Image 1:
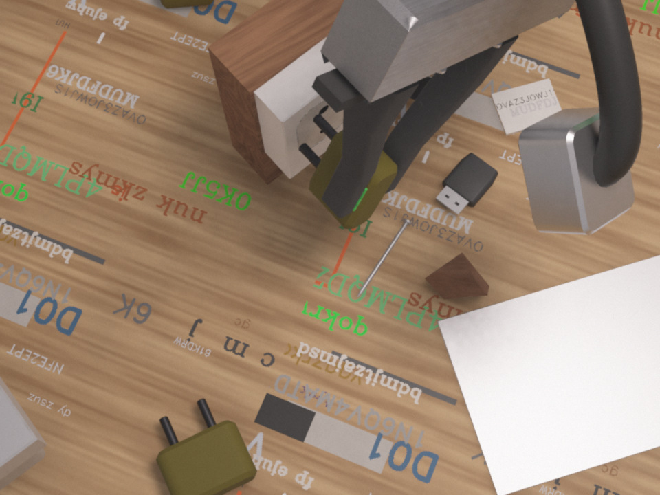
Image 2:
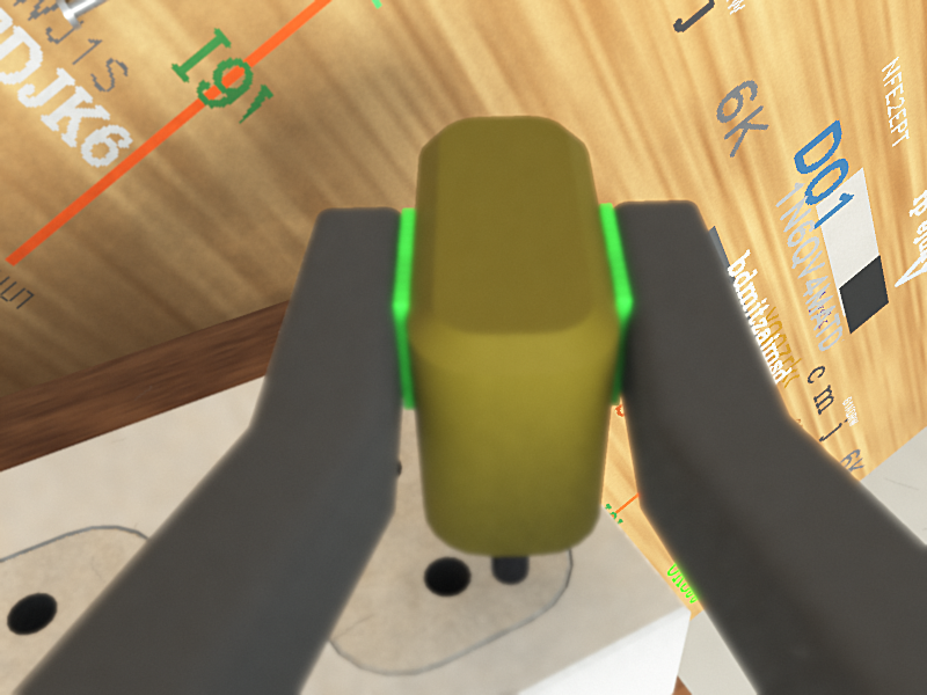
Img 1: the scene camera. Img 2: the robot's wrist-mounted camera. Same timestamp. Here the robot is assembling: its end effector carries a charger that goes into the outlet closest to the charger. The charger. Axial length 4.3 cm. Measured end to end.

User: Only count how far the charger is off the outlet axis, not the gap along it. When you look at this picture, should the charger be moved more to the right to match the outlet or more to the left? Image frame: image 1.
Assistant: right

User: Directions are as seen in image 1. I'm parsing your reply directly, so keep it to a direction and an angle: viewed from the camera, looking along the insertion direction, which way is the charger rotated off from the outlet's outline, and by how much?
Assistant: clockwise 28°

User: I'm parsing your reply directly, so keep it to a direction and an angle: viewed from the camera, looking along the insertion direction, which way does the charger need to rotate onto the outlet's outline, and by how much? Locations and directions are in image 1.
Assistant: counterclockwise 28°

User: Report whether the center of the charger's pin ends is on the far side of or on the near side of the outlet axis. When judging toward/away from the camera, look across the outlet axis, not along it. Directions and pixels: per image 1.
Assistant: Near side

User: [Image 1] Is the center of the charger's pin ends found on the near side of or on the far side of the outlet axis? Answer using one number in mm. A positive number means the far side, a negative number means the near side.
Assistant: -8.1
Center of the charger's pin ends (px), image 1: (308, 131)
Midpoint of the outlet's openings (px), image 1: (324, 119)
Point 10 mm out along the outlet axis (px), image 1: (338, 135)
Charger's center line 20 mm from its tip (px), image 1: (338, 163)
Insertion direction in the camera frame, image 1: [-0.65, -0.72, 0.26]
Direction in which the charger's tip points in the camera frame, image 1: [-0.65, -0.72, 0.26]
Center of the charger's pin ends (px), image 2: (507, 506)
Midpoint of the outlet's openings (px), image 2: (412, 520)
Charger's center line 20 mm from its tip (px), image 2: (507, 389)
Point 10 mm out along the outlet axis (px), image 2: (406, 466)
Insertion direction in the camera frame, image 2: [0.03, 0.74, 0.67]
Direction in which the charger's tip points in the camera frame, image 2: [0.03, 0.74, 0.67]
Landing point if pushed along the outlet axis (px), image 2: (507, 517)
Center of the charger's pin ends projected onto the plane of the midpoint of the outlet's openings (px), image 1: (305, 128)
